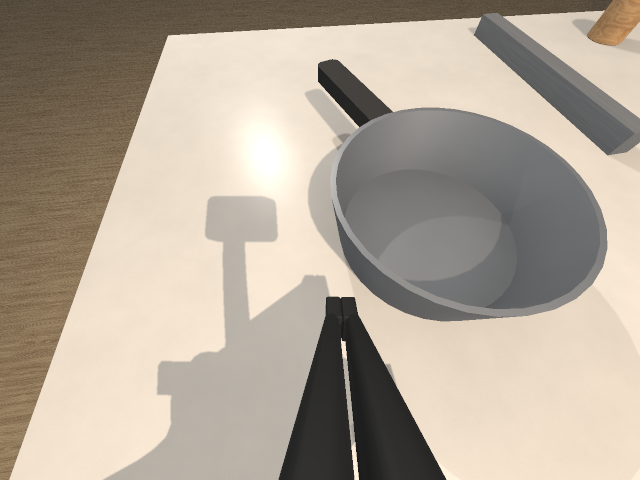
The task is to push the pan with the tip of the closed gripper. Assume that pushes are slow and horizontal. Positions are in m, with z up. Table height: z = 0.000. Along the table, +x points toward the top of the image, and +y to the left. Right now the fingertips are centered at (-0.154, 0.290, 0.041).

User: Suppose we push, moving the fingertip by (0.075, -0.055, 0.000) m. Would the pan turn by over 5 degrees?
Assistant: Yes.
